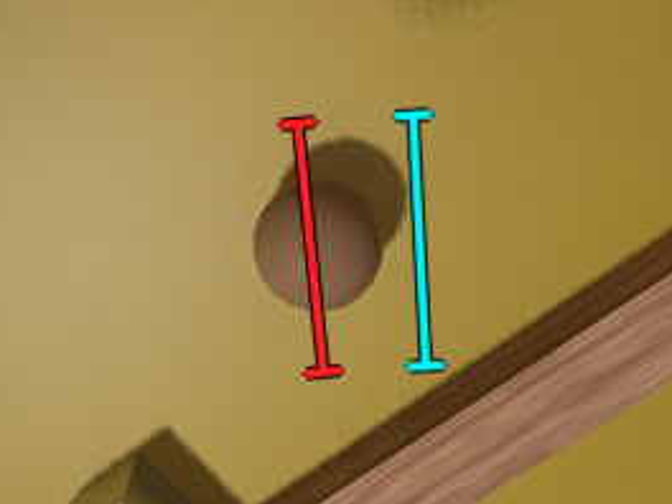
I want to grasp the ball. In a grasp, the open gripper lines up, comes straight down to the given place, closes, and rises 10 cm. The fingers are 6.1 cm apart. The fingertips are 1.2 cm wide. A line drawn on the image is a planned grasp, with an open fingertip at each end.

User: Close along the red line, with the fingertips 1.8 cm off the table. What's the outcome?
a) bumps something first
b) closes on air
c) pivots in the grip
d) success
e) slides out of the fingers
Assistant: d
